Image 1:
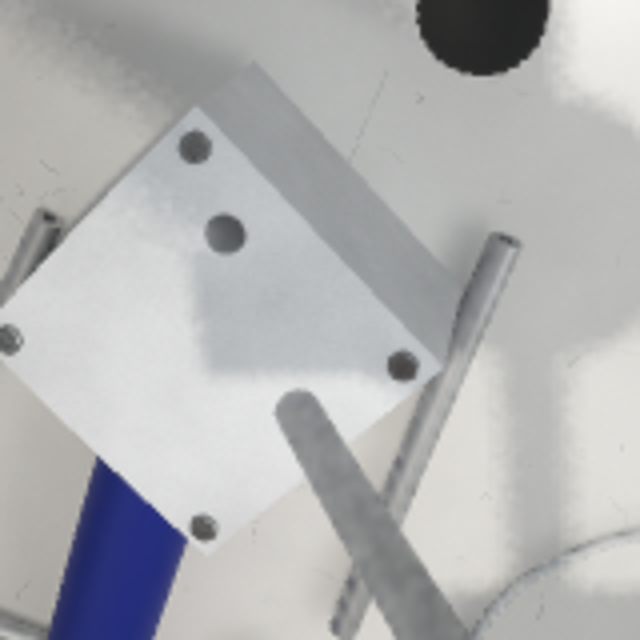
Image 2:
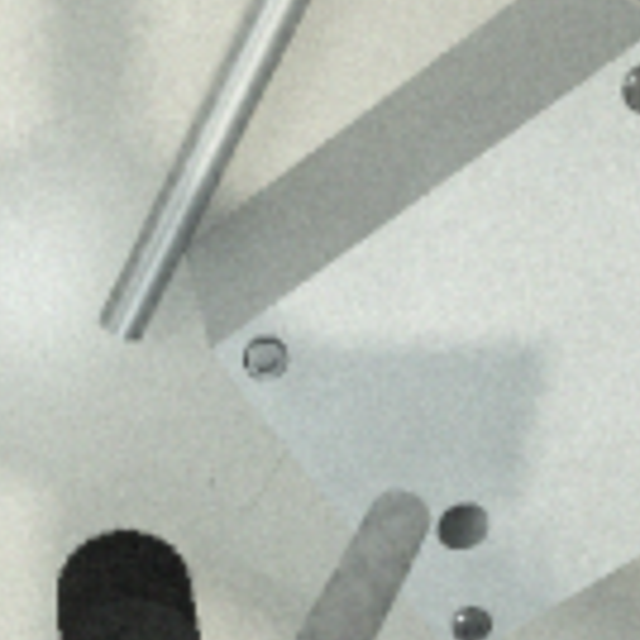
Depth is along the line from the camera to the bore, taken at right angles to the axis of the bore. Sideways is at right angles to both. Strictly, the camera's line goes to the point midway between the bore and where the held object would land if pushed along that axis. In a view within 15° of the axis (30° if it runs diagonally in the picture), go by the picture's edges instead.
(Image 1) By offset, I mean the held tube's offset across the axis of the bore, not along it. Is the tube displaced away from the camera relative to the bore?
Yes
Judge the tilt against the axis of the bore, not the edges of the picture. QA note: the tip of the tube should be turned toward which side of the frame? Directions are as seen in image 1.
Right
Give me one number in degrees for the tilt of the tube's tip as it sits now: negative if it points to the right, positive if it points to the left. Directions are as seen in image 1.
+20°
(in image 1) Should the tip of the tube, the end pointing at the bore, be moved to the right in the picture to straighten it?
Yes
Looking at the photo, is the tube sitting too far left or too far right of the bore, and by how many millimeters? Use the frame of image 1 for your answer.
Too far right, 27 mm
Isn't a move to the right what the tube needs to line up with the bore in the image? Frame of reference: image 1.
No
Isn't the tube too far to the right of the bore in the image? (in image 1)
Yes
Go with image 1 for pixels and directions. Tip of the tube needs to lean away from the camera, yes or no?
No
